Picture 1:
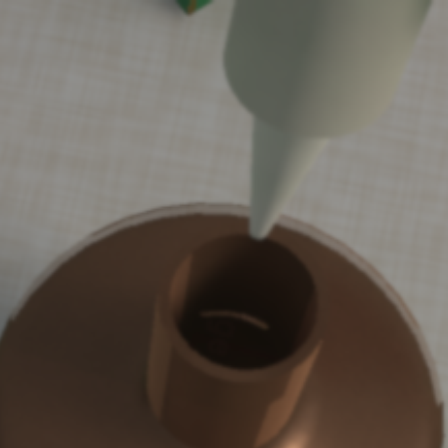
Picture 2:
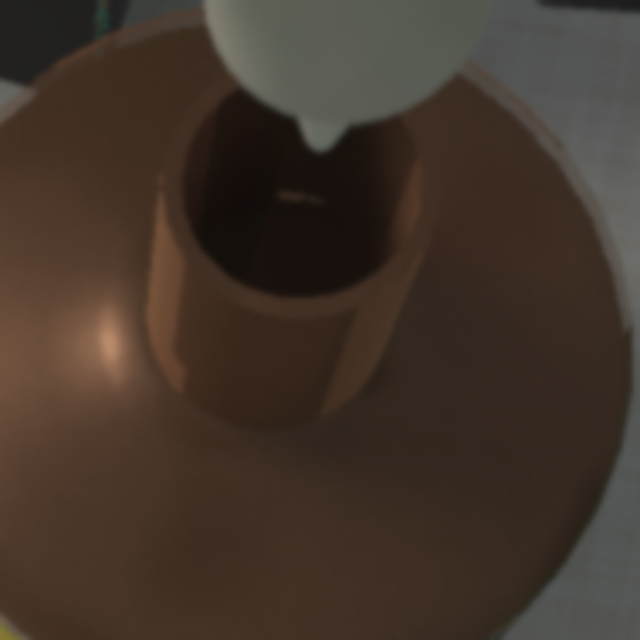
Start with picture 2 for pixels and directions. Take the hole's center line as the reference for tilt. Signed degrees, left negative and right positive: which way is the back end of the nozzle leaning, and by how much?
-2°
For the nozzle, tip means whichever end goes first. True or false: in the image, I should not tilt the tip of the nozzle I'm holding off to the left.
False
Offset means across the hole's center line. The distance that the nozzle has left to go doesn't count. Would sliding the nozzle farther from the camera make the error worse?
No
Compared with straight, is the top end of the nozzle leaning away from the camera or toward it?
Toward
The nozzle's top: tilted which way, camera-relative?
Toward the camera.
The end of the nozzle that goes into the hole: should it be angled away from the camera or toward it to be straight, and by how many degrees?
Toward the camera, 7°
